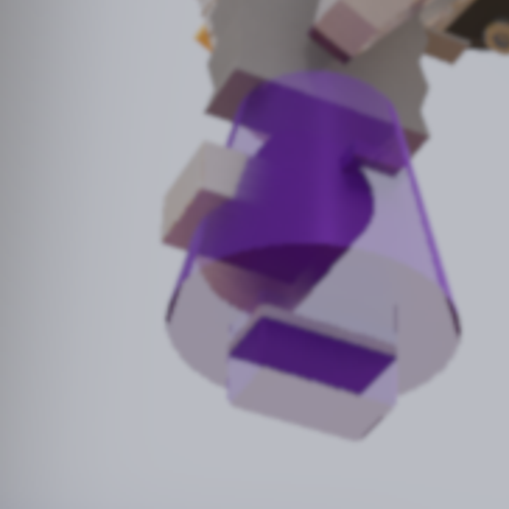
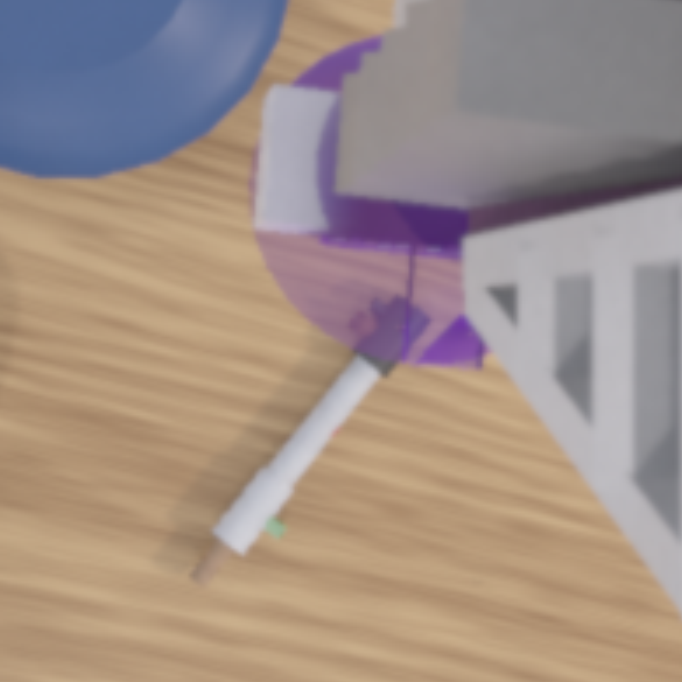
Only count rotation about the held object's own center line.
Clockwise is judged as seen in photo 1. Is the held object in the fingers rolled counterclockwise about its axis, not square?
yes
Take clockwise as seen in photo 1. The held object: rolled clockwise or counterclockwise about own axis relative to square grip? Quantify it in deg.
counterclockwise, 5°
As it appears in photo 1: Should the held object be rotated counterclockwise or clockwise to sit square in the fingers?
clockwise
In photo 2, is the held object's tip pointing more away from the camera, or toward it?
away
